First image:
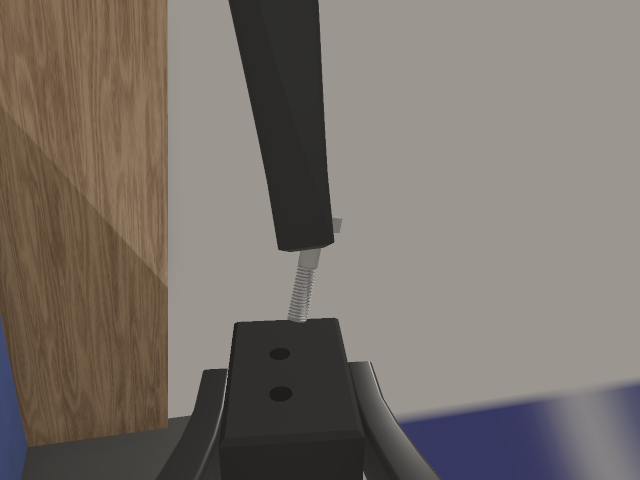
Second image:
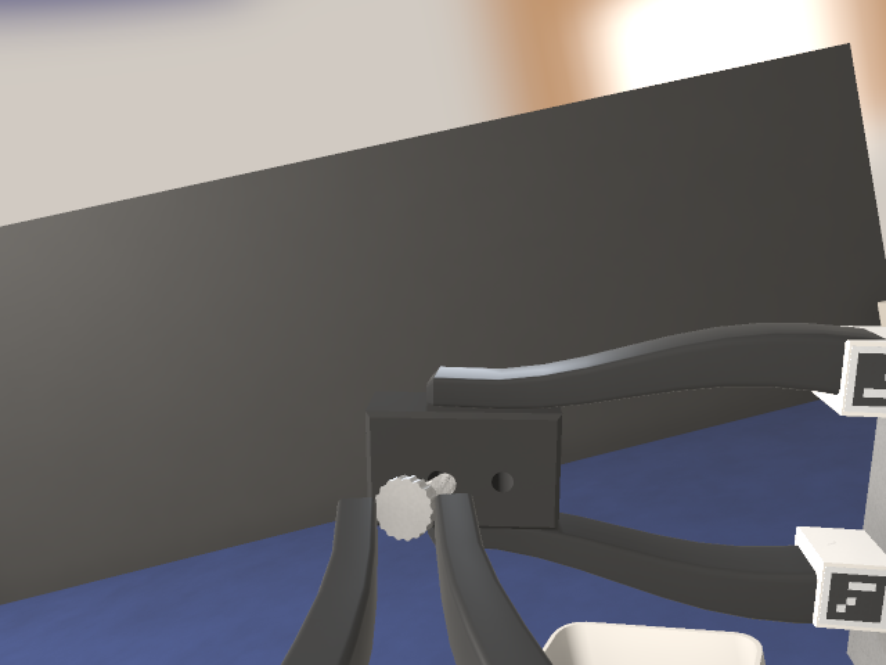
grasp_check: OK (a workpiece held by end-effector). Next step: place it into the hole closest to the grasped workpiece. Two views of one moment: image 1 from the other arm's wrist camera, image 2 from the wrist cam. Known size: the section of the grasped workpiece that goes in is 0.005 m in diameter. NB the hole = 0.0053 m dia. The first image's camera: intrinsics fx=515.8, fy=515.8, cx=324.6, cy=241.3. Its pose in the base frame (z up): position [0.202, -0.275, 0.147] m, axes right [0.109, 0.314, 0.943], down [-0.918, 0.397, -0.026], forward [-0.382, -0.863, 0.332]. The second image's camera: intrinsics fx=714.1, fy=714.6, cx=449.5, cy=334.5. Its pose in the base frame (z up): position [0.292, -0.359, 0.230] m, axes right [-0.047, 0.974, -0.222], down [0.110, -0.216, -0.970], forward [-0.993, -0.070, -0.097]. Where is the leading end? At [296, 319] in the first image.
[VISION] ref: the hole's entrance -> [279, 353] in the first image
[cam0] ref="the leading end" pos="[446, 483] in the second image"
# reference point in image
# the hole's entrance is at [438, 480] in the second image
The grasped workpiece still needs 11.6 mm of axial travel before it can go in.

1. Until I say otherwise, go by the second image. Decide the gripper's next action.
Swing the workpiece's rear end 17 deg right and 11 deg farther from the camera, pivoting on its leading end. Move the workpiece 1.9 mm left and 4.8 mm farther from the camera. Then guide it straight in.
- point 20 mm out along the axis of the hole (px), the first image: [277, 284]
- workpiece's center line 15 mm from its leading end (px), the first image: [308, 260]
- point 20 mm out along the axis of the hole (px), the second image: [432, 518]
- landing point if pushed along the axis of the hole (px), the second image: [448, 464]
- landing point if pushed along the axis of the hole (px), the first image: [297, 358]
